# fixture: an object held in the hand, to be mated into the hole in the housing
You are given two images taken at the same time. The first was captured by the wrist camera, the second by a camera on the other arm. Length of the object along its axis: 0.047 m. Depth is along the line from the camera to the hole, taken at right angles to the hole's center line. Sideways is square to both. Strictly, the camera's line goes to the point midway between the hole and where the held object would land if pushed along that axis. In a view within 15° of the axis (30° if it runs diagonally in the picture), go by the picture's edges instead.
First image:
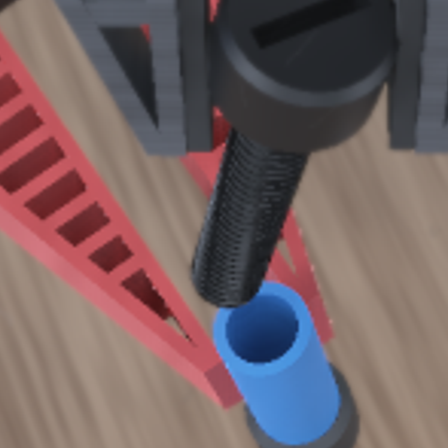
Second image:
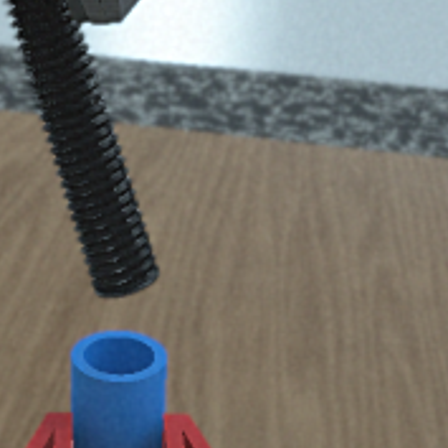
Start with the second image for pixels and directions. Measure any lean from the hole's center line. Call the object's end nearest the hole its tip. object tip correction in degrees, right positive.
-18
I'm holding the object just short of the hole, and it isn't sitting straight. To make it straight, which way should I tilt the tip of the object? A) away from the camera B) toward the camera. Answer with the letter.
A
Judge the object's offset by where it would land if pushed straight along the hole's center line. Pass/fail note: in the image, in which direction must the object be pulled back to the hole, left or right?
Left
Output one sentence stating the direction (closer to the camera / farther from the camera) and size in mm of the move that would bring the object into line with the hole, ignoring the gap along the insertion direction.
Move it 3.0 mm farther from the camera.
